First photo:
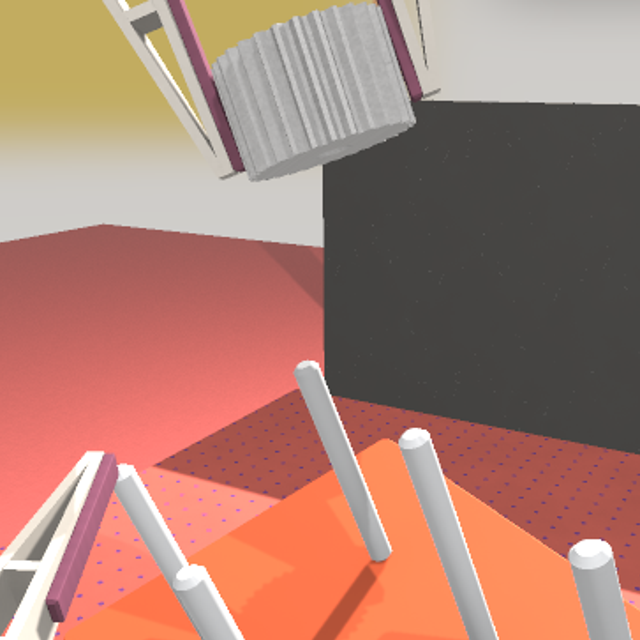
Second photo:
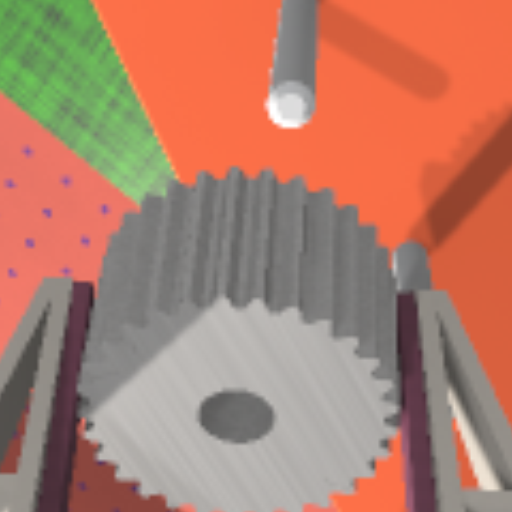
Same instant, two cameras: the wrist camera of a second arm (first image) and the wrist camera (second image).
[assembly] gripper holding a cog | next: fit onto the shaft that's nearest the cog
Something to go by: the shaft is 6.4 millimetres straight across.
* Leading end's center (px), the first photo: [332, 152]
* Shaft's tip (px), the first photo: [411, 433]
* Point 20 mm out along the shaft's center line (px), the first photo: [381, 346]
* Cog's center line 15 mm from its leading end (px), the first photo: [302, 60]
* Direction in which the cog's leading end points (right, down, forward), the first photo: [0.32, 0.93, 0.19]
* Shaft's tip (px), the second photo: [291, 107]
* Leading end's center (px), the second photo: [247, 283]
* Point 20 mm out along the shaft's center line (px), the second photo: [287, 153]
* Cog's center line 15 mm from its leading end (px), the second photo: [238, 392]
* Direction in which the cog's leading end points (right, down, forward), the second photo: [0.08, -0.64, 0.77]
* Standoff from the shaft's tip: 55.7 mm
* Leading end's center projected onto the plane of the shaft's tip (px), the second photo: [268, 122]
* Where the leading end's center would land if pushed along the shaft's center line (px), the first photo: [424, 423]
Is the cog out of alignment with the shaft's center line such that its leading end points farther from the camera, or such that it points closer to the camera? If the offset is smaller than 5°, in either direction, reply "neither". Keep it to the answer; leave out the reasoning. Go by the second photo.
Closer
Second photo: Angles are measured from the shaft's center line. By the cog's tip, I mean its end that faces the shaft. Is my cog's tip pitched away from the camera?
No.
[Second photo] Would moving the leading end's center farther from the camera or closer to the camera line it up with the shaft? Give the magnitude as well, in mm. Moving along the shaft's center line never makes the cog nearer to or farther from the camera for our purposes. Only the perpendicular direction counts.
Closer, 2.4 mm
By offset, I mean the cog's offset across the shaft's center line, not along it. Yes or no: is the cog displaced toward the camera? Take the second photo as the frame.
No
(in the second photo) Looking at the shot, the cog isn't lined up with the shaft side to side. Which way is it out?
Left
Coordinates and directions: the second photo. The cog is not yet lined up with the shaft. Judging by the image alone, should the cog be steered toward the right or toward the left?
Toward the right
